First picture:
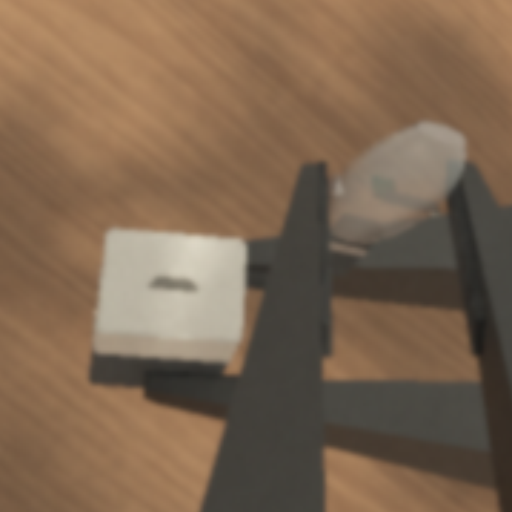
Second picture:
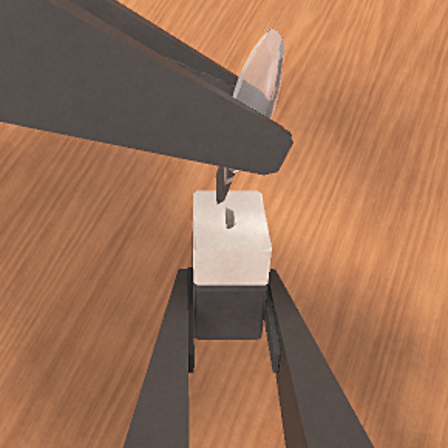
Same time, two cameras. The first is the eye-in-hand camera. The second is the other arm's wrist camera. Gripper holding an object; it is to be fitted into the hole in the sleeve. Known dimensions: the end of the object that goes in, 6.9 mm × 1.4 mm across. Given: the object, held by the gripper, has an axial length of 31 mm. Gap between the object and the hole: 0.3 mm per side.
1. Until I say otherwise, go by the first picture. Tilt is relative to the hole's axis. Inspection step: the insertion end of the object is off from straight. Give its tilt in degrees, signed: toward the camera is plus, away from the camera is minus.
16°
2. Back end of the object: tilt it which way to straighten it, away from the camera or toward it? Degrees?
Toward the camera, 16°
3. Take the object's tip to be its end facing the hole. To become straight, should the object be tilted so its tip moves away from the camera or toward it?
It should be tilted so its tip moves away from the camera.
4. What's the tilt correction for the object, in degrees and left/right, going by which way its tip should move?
11° right
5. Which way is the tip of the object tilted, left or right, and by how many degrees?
Left, 11 degrees
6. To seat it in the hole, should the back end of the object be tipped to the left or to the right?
left
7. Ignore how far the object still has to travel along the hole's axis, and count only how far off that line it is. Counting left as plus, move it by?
18.4 mm
